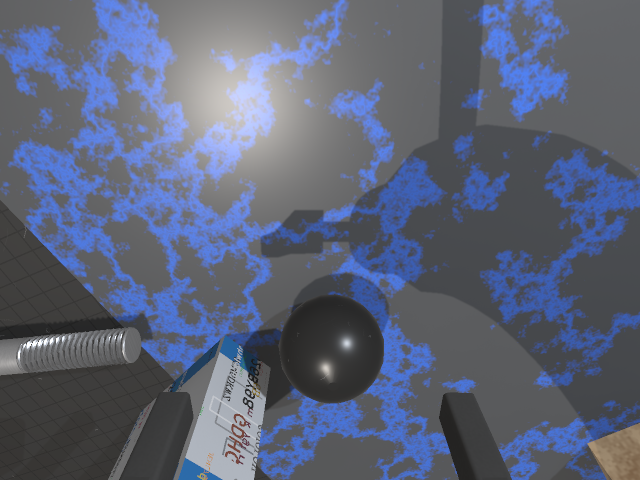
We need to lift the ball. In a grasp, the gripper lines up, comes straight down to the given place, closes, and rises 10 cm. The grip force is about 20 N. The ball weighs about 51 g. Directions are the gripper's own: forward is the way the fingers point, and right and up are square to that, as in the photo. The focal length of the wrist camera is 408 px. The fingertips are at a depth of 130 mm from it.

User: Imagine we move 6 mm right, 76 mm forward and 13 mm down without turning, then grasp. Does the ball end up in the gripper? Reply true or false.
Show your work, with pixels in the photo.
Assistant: Open fingertips: [249, 302] and [407, 303]
Their height above the table: 25 mm
Way in: clear.
The fingers overlap it by 20 mm from their tips.
They meet a corner or a slope.
That's too steep for friction to hold.
Answer: false

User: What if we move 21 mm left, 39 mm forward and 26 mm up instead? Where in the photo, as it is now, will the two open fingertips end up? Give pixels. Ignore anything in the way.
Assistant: [157, 272] and [367, 273]

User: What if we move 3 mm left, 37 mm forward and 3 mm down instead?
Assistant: [212, 338] and [407, 338]

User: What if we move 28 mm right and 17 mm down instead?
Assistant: [283, 442] and [517, 442]

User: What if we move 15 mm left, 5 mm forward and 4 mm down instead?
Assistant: [153, 402] and [391, 403]

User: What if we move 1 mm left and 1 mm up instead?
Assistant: [188, 403] and [436, 404]

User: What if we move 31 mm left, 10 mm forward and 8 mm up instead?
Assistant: [102, 361] and [341, 362]

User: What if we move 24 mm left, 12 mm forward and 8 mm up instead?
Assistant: [129, 360] and [364, 360]
